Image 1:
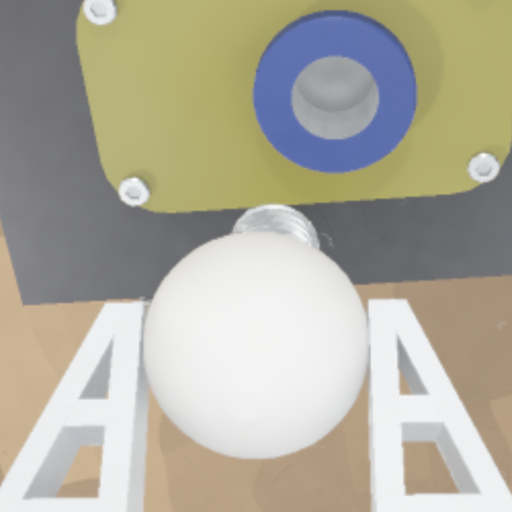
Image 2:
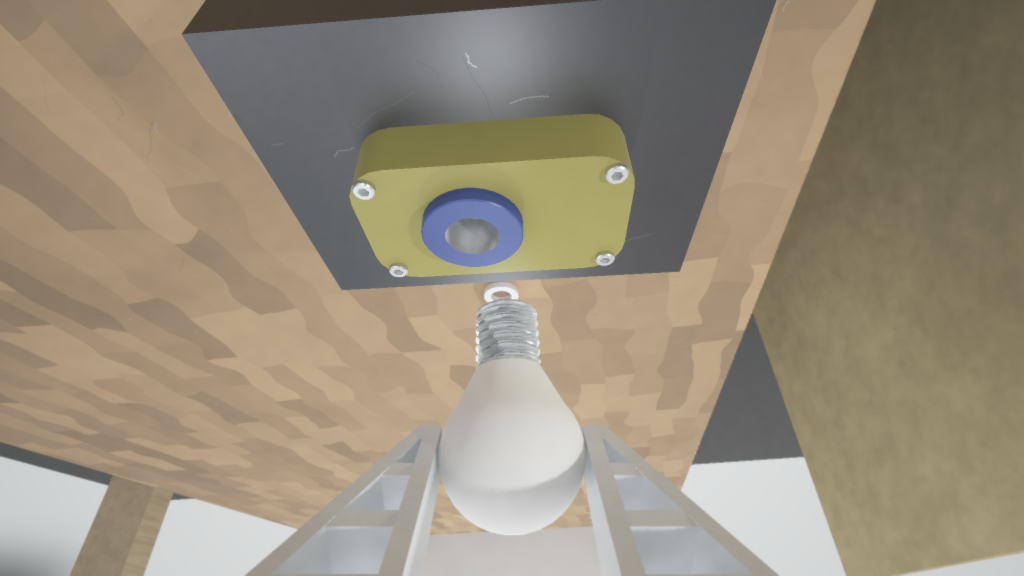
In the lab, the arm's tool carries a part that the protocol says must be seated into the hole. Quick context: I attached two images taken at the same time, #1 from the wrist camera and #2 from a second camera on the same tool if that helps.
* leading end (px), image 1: (275, 244)
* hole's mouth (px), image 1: (335, 98)
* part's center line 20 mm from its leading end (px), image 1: (264, 304)
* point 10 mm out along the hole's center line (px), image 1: (335, 119)
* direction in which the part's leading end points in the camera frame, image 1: [0.04, -0.42, 0.91]
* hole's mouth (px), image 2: (472, 236)
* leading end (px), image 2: (506, 312)
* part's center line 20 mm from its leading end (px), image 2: (509, 398)
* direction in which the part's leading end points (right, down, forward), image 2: [-0.04, -0.86, 0.51]
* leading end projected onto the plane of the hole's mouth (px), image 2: (505, 207)
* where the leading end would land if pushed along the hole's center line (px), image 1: (283, 159)

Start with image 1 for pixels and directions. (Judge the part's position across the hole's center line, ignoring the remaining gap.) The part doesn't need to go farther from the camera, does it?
No, it doesn't.

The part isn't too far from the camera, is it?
Yes, it is.

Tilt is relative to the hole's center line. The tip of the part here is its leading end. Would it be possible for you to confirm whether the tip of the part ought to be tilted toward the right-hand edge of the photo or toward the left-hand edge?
It ought to be tilted toward the left-hand edge.

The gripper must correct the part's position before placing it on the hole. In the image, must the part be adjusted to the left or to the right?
To the right

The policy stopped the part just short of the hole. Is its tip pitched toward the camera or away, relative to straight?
Its tip is pitched away from the camera.

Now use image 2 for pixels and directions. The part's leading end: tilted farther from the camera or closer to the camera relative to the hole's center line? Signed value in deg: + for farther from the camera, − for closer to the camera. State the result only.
-4

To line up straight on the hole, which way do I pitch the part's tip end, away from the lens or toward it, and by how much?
Away from the lens, 4°

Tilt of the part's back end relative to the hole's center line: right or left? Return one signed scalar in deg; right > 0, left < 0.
2

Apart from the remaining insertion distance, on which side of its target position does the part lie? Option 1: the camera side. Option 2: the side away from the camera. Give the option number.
1

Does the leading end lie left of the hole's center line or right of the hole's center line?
right
